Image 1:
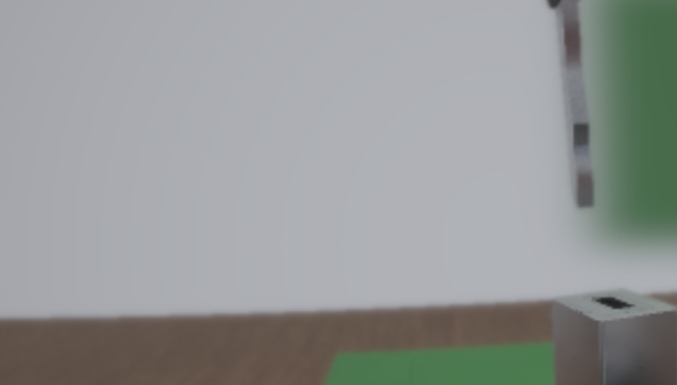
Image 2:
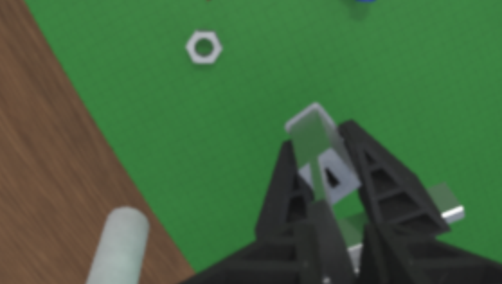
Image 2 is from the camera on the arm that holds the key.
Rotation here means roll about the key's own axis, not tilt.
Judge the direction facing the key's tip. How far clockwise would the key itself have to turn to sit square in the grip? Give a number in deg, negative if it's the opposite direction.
-25.3
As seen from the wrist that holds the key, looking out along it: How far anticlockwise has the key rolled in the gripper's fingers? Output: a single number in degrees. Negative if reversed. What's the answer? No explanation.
25.3
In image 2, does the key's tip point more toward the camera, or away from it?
away
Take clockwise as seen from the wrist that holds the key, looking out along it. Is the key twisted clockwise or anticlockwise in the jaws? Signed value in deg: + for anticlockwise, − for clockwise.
25.3
